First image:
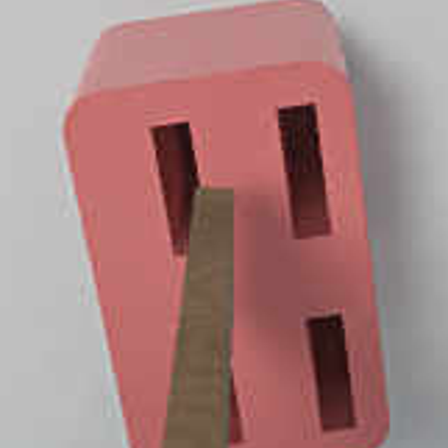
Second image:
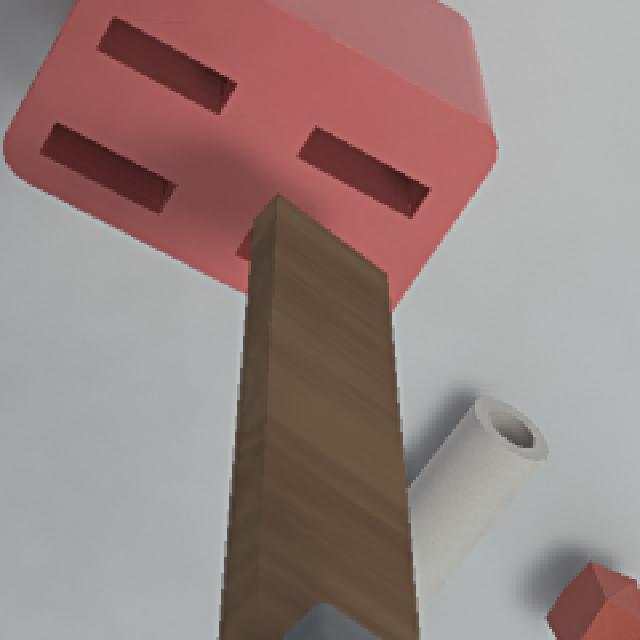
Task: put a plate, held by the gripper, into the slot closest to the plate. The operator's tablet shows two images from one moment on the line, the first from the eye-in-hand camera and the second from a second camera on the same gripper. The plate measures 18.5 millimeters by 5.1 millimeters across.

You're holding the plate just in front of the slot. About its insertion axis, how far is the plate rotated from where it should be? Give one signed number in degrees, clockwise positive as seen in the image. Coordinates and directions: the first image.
+9.7°
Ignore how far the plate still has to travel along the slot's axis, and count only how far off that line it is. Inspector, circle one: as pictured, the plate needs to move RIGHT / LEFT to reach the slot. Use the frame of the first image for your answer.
Left
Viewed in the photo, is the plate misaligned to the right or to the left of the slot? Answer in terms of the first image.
Right
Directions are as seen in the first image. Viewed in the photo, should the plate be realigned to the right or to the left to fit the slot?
Left
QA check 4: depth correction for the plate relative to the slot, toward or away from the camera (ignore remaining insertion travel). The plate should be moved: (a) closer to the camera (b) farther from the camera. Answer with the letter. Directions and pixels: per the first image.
a
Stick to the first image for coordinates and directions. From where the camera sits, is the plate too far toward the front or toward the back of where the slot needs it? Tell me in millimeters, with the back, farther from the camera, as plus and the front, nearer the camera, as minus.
+2.6 mm
